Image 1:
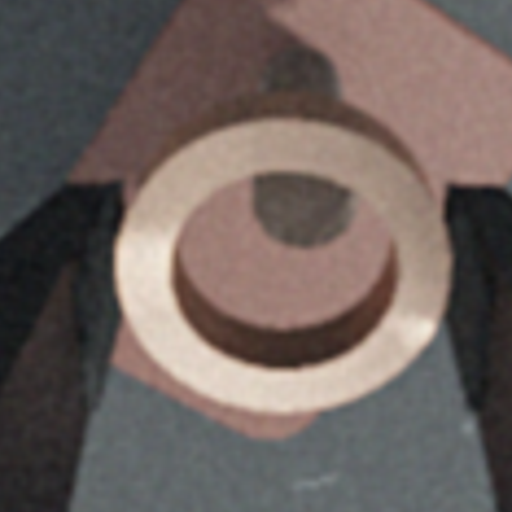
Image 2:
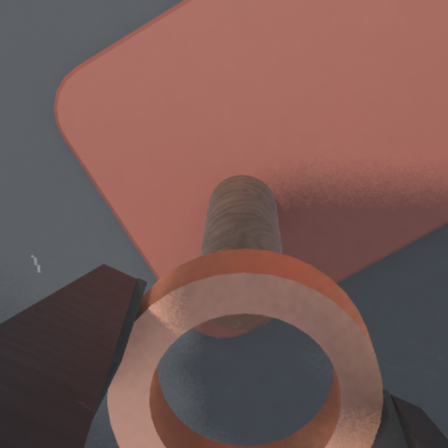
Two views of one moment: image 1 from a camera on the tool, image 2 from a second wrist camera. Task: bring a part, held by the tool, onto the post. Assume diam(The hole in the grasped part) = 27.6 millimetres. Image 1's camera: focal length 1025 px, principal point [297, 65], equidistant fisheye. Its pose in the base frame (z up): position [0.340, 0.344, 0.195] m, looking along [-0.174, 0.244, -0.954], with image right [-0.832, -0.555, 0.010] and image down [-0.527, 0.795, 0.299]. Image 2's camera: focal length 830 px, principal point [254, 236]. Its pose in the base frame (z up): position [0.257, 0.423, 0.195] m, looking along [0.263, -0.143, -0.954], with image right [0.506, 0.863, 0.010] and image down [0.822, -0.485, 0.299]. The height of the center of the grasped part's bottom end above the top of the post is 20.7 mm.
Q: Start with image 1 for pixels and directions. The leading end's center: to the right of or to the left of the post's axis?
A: Left
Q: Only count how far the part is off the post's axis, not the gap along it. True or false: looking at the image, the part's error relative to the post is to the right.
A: False
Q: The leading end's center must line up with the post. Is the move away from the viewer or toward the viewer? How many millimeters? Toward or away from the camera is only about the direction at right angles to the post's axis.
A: 4.6 mm away
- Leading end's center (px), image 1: [283, 236]
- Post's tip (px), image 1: [305, 200]
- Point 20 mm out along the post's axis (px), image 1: [308, 264]
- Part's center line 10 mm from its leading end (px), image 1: [284, 273]
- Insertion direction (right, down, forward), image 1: [-0.01, -0.30, 0.95]
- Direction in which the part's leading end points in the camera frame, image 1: [-0.02, -0.30, 0.95]
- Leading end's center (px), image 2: [245, 368]
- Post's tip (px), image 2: [241, 288]
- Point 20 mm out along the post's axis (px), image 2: [240, 334]
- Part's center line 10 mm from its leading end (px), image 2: [245, 400]
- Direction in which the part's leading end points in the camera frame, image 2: [0.00, -0.30, 0.95]
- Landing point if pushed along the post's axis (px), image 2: [245, 316]
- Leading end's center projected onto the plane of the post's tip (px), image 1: [284, 172]
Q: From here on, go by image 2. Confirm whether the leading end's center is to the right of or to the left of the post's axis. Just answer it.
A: Right
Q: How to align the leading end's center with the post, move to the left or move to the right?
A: Left
